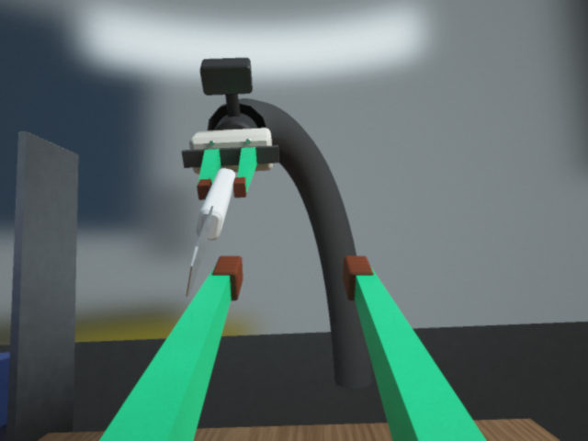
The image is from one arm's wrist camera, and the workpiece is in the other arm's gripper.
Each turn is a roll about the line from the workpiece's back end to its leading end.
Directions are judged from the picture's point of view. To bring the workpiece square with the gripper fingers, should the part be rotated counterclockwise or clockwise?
counterclockwise
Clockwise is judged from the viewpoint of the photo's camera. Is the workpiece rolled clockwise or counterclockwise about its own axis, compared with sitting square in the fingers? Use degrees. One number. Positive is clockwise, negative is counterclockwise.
16
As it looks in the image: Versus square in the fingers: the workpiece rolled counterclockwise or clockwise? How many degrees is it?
clockwise, 16 degrees
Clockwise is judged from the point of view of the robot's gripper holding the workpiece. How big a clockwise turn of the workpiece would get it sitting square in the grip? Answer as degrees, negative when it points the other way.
16
